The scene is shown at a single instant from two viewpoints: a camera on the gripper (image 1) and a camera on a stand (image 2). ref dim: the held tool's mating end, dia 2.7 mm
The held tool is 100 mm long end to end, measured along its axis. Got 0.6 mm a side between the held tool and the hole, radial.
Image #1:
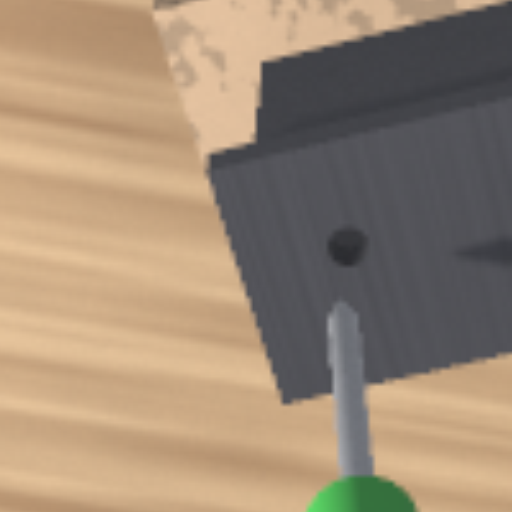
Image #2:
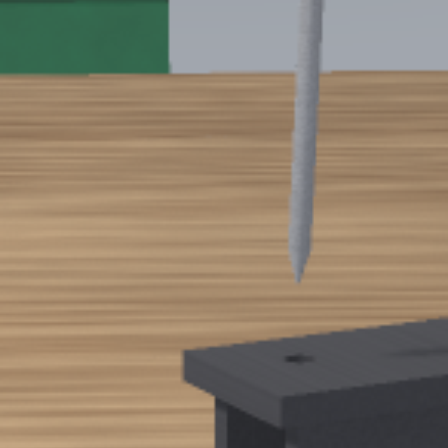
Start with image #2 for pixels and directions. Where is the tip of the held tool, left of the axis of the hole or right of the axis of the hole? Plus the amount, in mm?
0 mm

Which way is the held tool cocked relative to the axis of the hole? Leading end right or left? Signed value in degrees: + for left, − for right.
2

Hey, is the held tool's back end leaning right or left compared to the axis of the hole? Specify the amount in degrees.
2° right

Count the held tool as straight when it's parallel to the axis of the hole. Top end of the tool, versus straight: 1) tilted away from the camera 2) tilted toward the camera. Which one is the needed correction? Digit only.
2

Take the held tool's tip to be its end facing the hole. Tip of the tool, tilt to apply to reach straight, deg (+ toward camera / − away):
-5°
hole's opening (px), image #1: (348,246)
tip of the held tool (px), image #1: (341,302)
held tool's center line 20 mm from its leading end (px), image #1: (350,406)
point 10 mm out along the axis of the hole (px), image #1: (347,300)
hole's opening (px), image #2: (299,359)
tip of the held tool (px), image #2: (297,283)
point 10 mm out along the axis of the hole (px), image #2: (300,276)
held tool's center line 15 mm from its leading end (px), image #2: (304,155)
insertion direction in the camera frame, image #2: [0.01, 0.94, 0.33]
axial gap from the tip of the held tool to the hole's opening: 9 mm
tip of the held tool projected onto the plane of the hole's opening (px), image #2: (297,360)
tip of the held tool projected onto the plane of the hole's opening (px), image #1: (343,253)

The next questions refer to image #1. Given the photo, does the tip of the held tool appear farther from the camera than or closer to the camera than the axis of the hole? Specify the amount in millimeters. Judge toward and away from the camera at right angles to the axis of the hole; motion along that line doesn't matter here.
1 mm farther
